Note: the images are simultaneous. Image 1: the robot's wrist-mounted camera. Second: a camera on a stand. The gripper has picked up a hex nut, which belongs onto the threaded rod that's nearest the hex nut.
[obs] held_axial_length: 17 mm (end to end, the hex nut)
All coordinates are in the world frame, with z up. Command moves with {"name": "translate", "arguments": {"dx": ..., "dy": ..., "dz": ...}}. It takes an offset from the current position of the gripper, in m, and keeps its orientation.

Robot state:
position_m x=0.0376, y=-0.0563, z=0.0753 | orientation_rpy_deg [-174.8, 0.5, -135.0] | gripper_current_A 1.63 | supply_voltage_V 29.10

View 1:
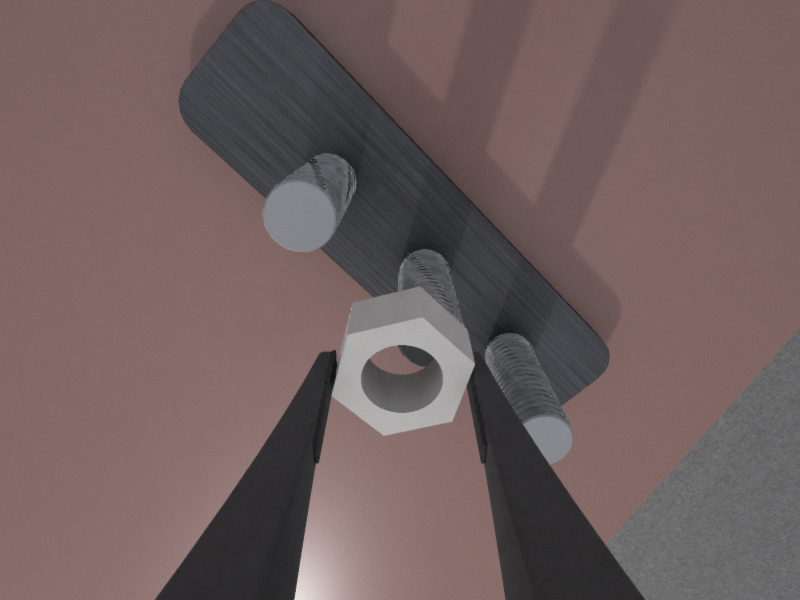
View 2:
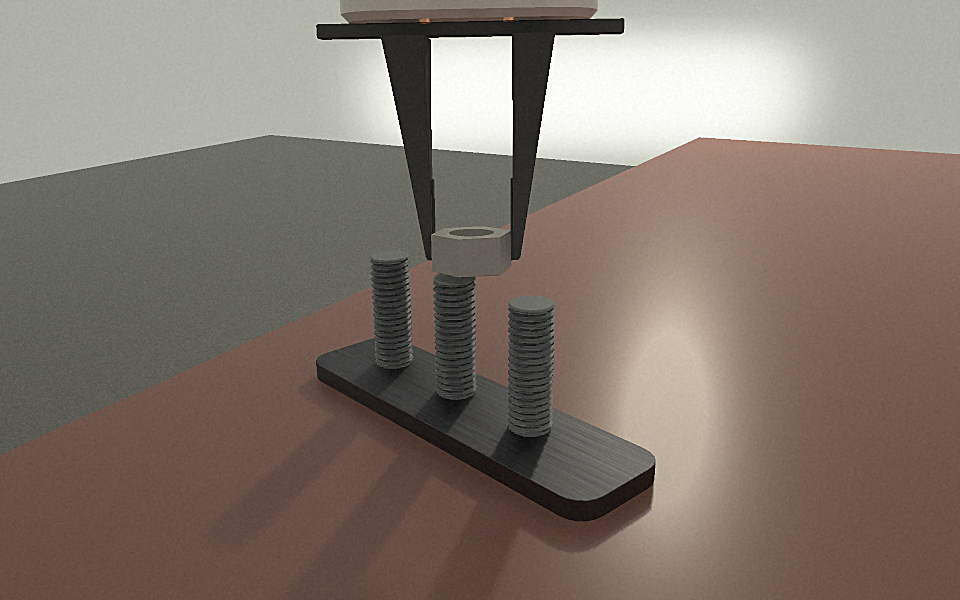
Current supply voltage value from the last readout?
29.10 V
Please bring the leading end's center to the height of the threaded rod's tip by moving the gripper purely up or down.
{"name": "translate", "arguments": {"dx": 0.0000, "dy": 0.0000, "dz": -0.0036}}
